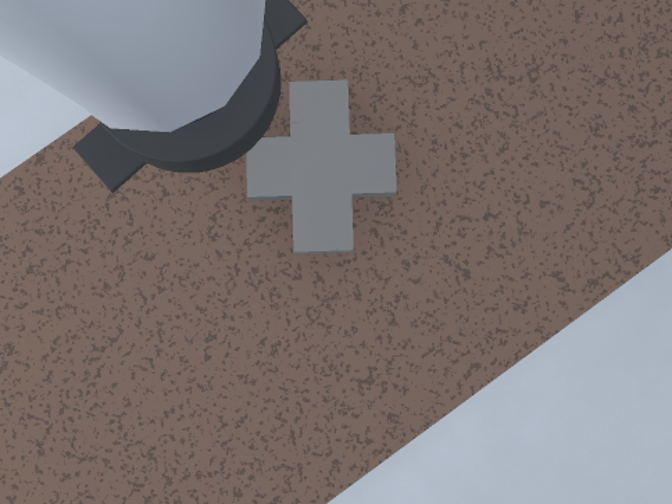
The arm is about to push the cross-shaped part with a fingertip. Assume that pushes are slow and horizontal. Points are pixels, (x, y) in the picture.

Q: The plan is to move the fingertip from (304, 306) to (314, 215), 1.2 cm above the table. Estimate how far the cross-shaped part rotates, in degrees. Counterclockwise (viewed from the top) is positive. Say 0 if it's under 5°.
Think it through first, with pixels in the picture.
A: In the picture, it goes mostly up.
The center of mass is at (321, 167).
The push's line passes through the center of mass.
Pushing up, through the center of mass, slides it with almost no turn.
Answer: 0
